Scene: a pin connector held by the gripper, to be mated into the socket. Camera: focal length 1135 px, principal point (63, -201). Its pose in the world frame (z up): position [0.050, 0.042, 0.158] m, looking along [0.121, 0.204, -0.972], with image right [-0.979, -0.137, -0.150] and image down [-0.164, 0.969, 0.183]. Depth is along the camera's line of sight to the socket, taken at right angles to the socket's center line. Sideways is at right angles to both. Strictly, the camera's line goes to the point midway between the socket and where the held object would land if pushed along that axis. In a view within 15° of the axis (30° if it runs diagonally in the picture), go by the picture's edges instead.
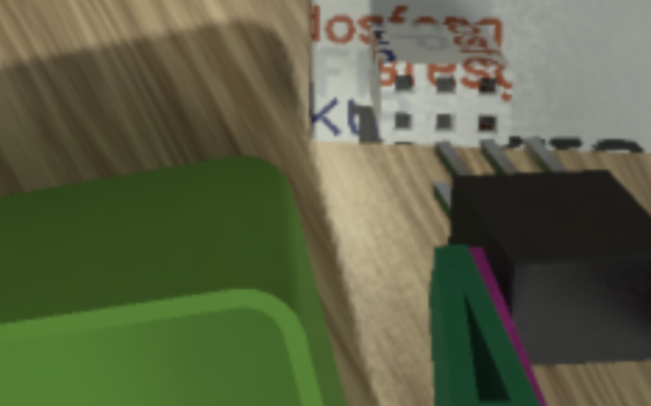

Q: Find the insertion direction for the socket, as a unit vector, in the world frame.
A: [0.00, 0.00, -1.00]
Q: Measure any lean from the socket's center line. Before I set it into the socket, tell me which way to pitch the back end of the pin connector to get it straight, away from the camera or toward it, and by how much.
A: Toward the camera by 6°
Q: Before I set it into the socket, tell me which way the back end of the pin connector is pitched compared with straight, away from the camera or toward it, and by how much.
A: Away from the camera by 6°
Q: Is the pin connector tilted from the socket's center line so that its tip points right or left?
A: left
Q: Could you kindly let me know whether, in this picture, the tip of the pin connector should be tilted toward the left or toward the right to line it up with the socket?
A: The tip should be tilted toward the right.
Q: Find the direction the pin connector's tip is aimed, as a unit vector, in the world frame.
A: [0.19, -0.01, -0.98]
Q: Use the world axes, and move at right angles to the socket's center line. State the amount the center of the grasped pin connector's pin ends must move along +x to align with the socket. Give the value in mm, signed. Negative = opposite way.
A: 2.0
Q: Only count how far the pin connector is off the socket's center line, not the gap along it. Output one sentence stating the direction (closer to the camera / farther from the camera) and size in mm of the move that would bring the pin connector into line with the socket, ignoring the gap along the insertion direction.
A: Move it 1.3 mm closer to the camera.
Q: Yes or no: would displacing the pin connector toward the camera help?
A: Yes
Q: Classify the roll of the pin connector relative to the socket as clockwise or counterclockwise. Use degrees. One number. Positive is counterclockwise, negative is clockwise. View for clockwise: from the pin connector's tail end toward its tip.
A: -1
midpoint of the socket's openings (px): (445, 104)
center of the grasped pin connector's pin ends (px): (485, 165)
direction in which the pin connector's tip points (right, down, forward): [-0.04, -0.22, 0.98]
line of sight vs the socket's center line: 27 degrees
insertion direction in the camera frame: [0.15, -0.18, 0.97]
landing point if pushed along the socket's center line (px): (461, 109)
